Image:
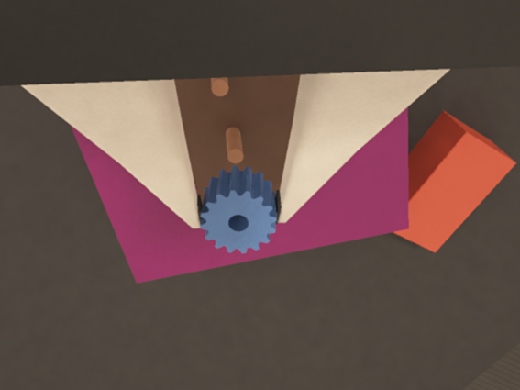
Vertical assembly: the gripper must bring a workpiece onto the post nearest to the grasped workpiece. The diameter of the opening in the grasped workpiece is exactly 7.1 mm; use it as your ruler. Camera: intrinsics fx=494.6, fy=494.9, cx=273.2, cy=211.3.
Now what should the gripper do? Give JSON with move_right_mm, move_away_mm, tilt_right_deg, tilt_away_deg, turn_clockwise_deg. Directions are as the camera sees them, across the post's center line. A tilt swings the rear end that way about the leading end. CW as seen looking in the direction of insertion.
{"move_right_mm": 0.0, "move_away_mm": -0.8, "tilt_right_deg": 5, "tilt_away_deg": 0, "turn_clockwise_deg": 0}
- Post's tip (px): (235, 156)
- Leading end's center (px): (240, 196)
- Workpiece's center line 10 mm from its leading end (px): (239, 211)
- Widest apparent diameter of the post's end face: 16 px
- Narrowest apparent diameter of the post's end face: 14 px
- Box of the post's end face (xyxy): [227, 149, 243, 163]
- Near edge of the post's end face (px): (234, 149)
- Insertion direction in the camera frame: [-0.11, -0.54, 0.83]
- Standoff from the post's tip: 32.8 mm
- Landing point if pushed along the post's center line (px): (235, 158)
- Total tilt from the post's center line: 5°
